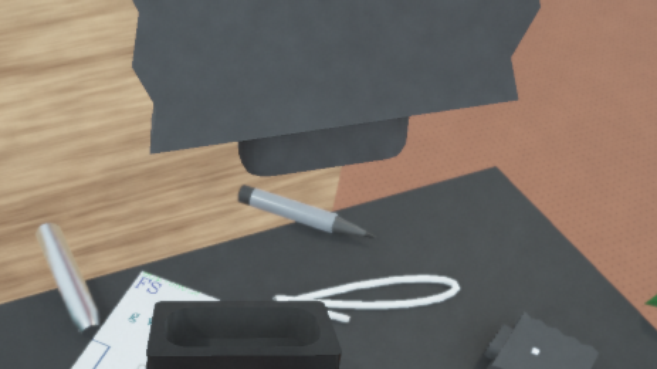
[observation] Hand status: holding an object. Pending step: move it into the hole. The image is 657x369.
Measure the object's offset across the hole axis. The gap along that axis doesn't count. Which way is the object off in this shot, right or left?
It's off to the right.

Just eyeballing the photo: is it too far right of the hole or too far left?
It's too far right.

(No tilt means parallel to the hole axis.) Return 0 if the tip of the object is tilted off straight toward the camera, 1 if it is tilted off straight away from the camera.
1

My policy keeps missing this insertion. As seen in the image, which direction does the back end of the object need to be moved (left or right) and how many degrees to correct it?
Right, 6 degrees

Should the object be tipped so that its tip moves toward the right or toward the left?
Its tip should move toward the left.

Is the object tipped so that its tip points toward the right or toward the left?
Its tip points toward the right.

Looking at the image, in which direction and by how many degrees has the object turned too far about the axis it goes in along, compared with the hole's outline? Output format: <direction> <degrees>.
counterclockwise 4

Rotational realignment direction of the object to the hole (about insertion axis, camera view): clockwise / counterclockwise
clockwise

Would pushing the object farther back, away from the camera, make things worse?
Yes

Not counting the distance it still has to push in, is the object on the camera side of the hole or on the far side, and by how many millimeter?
On the far side, 14.0 mm.
